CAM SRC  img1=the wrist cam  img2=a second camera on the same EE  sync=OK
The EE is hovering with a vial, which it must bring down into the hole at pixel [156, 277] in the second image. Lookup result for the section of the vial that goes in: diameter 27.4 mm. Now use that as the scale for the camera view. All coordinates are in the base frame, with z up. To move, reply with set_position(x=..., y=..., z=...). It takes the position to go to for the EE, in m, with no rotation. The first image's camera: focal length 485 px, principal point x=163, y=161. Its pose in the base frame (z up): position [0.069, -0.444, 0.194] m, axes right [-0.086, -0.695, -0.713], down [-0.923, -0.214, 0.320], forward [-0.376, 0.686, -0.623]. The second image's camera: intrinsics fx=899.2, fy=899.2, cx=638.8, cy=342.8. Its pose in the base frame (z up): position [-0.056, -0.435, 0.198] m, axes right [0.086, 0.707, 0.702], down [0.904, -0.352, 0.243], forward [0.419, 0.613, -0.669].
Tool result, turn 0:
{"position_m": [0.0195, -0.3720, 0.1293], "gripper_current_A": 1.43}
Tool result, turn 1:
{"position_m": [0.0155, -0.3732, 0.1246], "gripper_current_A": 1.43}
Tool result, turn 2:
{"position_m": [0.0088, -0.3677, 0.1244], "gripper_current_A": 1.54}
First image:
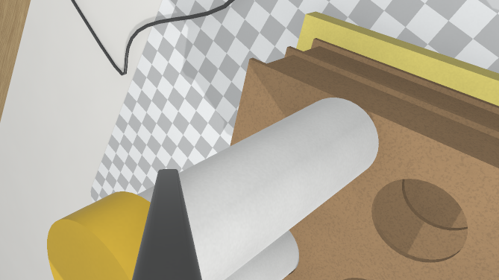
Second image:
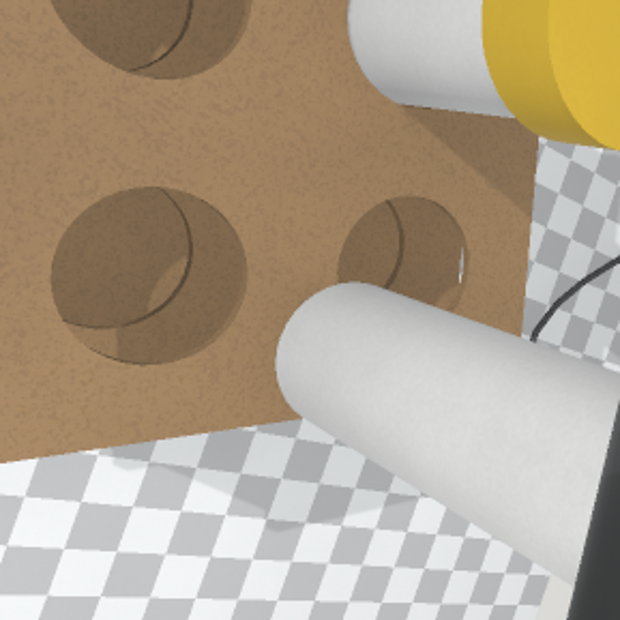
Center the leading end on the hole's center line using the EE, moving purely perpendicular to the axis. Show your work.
Now at [0.0088, -0.3677, 0.1244]
Move by [-0.0235, -0.0263, 0.0000]
x: 0.0088 - 0.0235 = -0.0147
y: -0.3677 - 0.0263 = -0.3940
z: 0.1244 + 0.0000 = 0.1244
Answer: set_position(x=-0.0147, y=-0.3940, z=0.1244)

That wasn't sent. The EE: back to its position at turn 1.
set_position(x=0.0155, y=-0.3732, z=0.1246)
